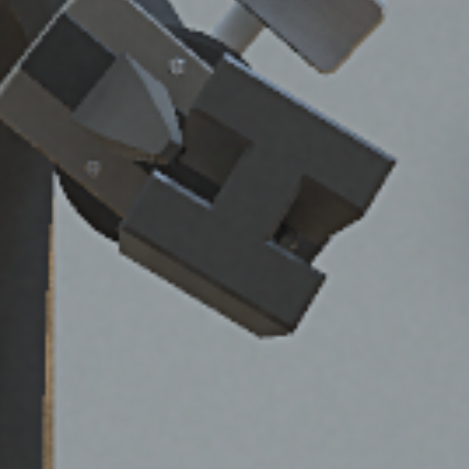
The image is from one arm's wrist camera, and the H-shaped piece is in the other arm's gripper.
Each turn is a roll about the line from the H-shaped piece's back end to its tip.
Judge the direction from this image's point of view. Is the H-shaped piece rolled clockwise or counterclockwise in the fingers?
Counterclockwise
